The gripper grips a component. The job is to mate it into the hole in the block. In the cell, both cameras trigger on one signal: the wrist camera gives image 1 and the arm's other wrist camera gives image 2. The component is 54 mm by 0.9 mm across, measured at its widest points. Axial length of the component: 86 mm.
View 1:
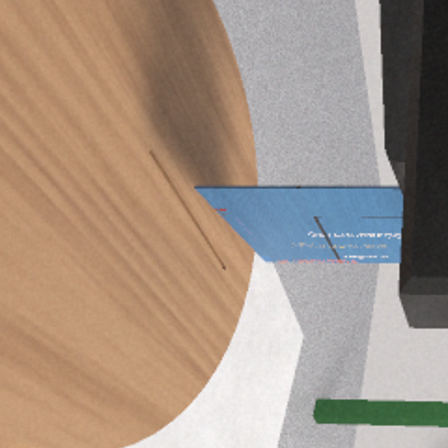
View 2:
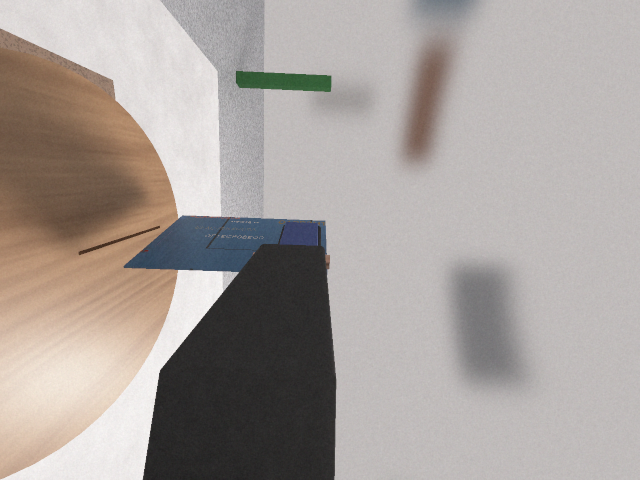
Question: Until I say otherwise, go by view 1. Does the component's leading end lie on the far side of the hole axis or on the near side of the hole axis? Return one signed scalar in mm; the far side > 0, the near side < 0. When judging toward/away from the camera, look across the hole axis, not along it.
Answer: 3.5
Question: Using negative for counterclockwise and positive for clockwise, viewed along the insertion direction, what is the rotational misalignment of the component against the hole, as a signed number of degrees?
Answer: -15°
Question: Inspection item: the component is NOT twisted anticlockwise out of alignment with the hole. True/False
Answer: False
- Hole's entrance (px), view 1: (192, 218)
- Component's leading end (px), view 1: (235, 229)
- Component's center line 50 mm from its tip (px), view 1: (391, 230)
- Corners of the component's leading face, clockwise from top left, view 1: (196, 187), (263, 258), (263, 260), (196, 190)
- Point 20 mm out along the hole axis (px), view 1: (255, 218)
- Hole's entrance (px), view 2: (127, 237)
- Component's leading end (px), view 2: (157, 236)
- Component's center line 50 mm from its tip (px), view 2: (256, 240)
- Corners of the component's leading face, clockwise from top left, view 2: (124, 264), (181, 216), (181, 217), (125, 266)
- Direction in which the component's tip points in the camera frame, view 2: [-1.00, -0.04, -0.02]
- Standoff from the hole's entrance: 11.8 mm
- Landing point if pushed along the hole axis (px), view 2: (134, 236)
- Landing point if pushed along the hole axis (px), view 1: (199, 229)
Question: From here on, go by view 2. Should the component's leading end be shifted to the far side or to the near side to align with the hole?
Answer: Near side
